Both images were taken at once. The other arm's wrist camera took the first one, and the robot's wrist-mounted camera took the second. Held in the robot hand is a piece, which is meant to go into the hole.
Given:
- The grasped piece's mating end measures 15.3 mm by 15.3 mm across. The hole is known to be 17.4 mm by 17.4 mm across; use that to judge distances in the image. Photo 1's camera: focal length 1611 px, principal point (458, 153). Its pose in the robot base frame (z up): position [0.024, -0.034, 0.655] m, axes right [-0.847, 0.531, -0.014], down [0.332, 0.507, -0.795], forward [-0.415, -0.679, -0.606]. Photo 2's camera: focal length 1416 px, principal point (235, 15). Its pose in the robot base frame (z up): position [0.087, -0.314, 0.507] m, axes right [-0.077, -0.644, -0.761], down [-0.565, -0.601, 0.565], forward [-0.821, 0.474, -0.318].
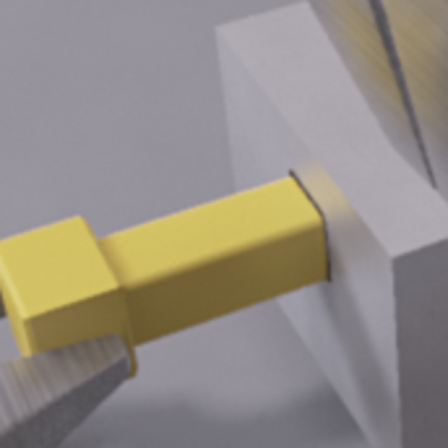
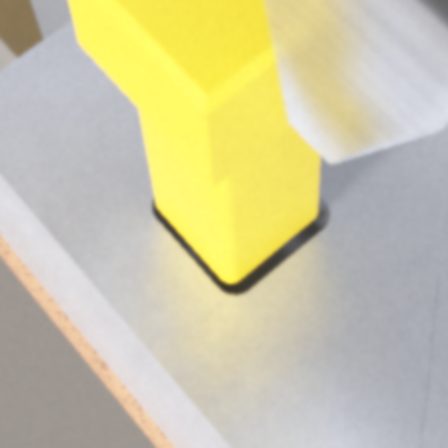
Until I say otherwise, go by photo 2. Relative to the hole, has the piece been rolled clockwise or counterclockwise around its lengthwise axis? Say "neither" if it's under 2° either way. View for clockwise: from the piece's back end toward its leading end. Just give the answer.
neither
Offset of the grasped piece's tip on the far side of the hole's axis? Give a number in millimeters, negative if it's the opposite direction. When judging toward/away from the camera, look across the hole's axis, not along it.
0.4
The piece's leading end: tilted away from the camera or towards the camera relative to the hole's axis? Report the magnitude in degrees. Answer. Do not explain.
0°
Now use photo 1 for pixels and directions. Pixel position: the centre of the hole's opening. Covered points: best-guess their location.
(309, 226)
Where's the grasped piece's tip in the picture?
(310, 227)
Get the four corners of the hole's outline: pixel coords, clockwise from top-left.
(287, 164), (326, 216), (332, 288), (294, 235)
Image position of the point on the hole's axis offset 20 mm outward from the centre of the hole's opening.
(208, 260)
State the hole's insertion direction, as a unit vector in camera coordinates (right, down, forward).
[0.88, -0.29, 0.37]
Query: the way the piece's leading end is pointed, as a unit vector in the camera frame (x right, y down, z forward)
[0.88, -0.29, 0.36]
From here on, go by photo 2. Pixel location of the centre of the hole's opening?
(240, 210)
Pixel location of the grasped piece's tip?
(236, 206)
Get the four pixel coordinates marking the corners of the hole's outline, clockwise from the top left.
(142, 204), (248, 122), (339, 216), (232, 304)
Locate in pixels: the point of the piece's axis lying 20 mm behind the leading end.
(232, 135)
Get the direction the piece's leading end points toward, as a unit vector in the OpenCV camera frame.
[0.03, 0.52, 0.85]
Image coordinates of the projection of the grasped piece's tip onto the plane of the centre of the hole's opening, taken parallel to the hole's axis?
(237, 207)
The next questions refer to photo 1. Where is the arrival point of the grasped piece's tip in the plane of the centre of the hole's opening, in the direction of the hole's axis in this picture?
(311, 227)
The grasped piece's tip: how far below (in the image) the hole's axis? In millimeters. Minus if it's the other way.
0.3
